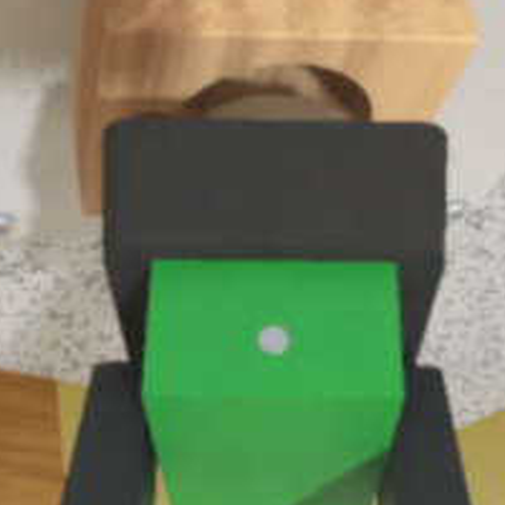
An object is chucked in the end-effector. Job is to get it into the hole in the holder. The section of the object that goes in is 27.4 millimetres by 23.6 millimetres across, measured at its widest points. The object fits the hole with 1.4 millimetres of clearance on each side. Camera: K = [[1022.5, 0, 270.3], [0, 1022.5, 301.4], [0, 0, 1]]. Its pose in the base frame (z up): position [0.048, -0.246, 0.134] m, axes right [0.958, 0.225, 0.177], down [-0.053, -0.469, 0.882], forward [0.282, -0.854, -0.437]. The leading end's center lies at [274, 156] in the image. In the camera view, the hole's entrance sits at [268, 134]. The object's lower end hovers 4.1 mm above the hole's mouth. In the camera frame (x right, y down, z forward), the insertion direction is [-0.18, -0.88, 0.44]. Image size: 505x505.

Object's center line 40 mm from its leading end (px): [271, 473]
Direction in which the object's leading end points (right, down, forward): [0.01, -0.87, 0.49]
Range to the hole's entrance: 12.8 cm
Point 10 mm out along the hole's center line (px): [283, 203]
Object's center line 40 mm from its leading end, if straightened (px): [343, 473]
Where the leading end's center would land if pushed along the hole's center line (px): [268, 128]
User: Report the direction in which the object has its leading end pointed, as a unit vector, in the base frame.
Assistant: [0.19, -0.01, -0.98]
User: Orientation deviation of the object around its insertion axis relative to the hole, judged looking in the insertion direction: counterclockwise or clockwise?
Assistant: counterclockwise
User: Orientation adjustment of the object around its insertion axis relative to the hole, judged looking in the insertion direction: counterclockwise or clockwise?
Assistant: clockwise
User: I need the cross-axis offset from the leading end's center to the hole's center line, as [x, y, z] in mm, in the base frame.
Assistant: [0.3, -1.3, 0.0]
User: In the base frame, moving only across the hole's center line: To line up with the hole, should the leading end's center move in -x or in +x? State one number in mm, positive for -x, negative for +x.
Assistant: 0
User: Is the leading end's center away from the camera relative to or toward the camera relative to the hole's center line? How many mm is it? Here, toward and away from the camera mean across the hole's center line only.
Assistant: Toward, 1 mm
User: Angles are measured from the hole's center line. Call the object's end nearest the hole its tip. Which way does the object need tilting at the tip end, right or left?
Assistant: Left
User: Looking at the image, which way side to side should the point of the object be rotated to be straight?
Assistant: Left
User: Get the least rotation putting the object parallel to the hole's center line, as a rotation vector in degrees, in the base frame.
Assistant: [1, 11, 0]
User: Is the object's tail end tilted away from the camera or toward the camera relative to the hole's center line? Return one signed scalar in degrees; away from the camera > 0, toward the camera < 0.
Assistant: -4
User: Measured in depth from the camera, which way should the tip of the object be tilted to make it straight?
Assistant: Toward the camera
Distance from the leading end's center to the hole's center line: 1 mm
